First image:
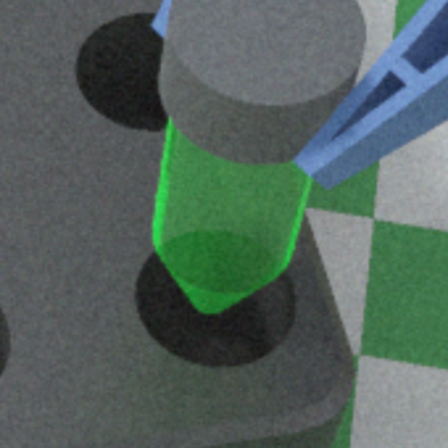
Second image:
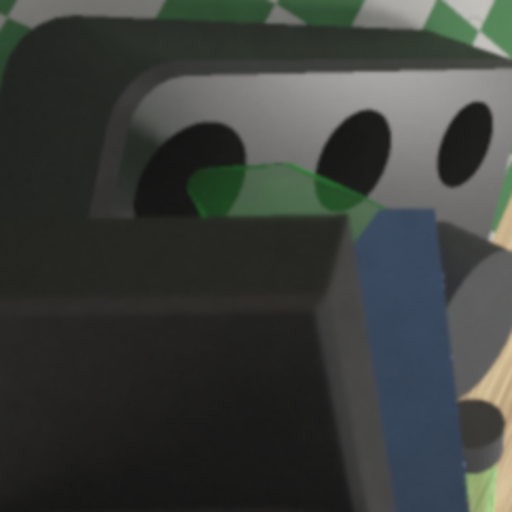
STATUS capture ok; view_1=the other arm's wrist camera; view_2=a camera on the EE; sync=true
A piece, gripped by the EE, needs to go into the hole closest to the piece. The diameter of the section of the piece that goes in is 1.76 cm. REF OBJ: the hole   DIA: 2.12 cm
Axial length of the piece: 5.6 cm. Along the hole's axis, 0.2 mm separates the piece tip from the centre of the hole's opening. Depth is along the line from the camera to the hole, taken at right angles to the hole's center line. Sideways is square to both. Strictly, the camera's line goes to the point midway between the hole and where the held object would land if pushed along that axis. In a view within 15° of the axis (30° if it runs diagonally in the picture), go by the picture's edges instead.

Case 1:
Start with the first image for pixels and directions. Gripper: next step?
It's lined up and straight, so guide it straight in.
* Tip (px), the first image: (209, 299)
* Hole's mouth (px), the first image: (215, 297)
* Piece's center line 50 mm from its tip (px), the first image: (259, 62)
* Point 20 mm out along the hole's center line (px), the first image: (234, 212)
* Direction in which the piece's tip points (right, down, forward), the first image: [0.01, 0.53, 0.85]
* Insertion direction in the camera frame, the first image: [0.00, 0.54, 0.84]
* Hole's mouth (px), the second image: (193, 184)
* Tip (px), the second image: (199, 182)
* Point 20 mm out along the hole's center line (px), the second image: (281, 229)
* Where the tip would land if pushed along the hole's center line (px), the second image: (198, 181)
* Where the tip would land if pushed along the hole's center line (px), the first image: (209, 300)
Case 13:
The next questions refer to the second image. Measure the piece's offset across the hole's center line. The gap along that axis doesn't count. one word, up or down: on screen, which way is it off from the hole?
up
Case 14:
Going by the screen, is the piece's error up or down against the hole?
The error is up on the screen.
